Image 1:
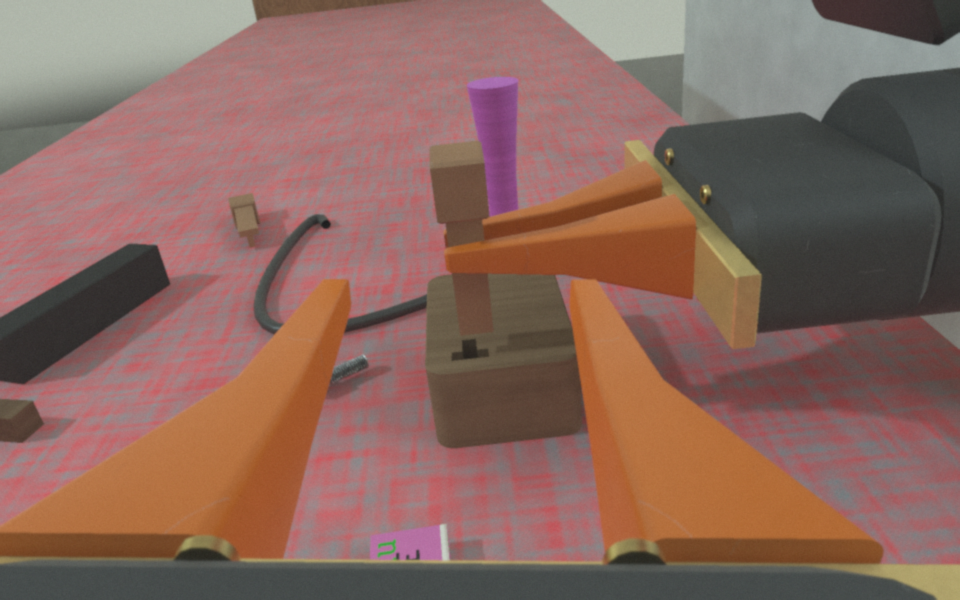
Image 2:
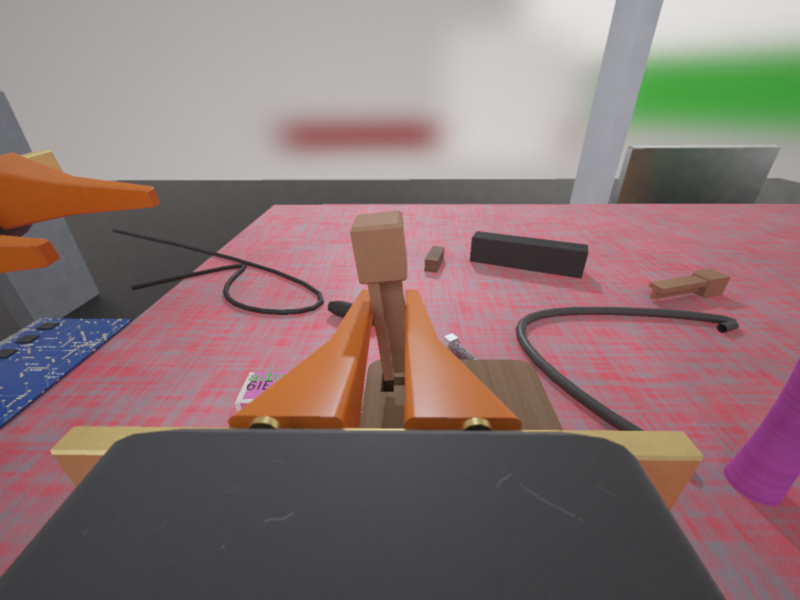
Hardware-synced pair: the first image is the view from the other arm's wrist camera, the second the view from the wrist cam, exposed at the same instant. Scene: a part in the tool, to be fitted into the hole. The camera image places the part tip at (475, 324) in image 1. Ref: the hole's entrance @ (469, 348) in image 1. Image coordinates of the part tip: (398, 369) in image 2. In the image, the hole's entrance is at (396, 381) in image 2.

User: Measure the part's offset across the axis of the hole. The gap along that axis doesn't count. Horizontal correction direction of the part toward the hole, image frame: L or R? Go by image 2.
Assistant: L
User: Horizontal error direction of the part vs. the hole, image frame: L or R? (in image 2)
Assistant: R
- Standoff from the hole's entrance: 8 mm
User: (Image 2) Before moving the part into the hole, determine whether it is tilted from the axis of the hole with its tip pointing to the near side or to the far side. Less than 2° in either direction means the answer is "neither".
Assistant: neither
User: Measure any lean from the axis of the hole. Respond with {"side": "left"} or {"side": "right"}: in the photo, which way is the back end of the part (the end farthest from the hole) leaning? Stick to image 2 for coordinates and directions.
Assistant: {"side": "left"}
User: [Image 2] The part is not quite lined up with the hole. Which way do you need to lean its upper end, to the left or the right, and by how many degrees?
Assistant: To the right, 6°
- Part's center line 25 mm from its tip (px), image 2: (390, 313)
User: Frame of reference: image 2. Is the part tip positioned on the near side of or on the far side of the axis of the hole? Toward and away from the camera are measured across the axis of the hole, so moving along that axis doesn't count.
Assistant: Near side
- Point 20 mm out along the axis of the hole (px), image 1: (462, 294)
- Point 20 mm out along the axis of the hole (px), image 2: (395, 339)
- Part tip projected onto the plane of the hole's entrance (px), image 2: (398, 386)
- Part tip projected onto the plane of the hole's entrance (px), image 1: (478, 346)
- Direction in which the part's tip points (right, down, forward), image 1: [0.09, 0.83, 0.56]
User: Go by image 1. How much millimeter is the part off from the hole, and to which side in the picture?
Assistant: 3 mm to the right
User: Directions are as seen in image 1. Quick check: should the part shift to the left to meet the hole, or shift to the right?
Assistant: It should shift to the left.
